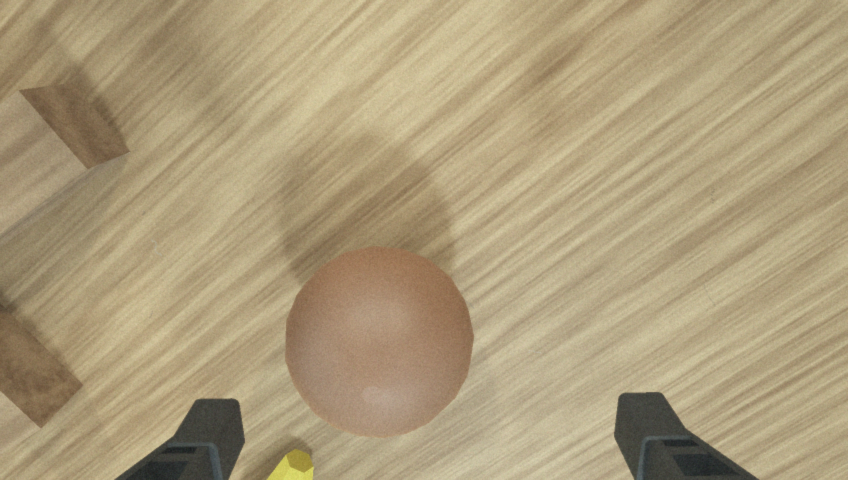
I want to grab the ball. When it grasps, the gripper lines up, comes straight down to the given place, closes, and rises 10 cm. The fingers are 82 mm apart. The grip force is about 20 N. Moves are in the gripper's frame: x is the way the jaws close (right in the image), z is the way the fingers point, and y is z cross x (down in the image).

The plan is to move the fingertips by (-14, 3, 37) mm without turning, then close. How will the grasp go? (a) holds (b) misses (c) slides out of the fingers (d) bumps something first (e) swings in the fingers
a
